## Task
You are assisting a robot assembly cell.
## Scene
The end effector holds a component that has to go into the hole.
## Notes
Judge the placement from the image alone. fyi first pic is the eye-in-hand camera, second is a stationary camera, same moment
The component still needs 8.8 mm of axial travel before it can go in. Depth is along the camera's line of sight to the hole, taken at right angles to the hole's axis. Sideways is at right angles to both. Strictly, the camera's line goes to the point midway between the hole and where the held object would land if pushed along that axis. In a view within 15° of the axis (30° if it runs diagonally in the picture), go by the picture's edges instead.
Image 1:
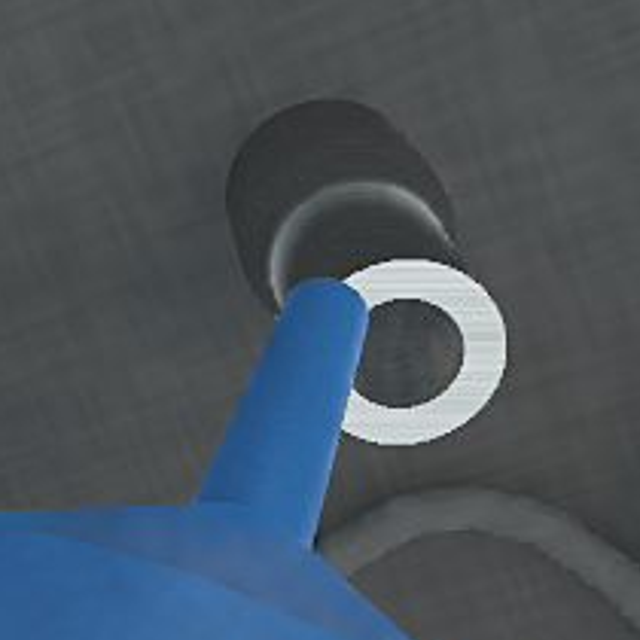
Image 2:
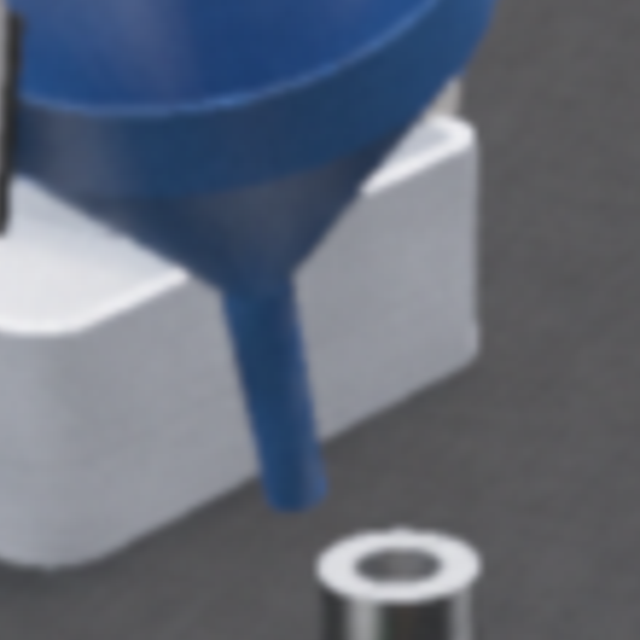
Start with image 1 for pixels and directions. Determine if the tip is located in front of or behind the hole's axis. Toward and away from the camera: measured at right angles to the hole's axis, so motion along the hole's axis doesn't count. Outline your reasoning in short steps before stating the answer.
Image 1: tip at [326, 313], hole at [402, 354]
Image 2: tip at [295, 491], hole at [398, 566]
Let g be the gap along the axis, d the offset away from image 1's camera, and s the offset to the right in image 1
s ≈ -4.1 mm
In image 1 it looks -5.1 mm out along the axis: 0.43 g + 0.9 d + 0.03 s = -5.1
In image 2 it looks 8.0 mm out along the axis: 0.91 g - 0.16 d + 0.38 s = 8.0
Solving: g = 8.8 mm, d = -9.7 mm
Answer: In front
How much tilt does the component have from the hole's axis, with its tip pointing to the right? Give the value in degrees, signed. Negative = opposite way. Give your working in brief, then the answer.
Tip at [326, 313]
30 mm back along its center line: [239, 557]
If it were straight, that would be at [400, 501]
The difference has a component of 172.6 px to the left
At about 16.87 px/mm, that's 172.6 / 16.87 = 10.2 mm
Its rear end leans asin(10.2 / 30) = 20° that way, so its tip points to the right
Answer: 20
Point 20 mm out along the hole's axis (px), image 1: [456, 464]
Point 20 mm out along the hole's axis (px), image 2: [394, 390]
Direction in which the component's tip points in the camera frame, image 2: [0.10, 0.74, 0.66]
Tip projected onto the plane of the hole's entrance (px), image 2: [297, 568]
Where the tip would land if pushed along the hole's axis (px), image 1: [310, 274]
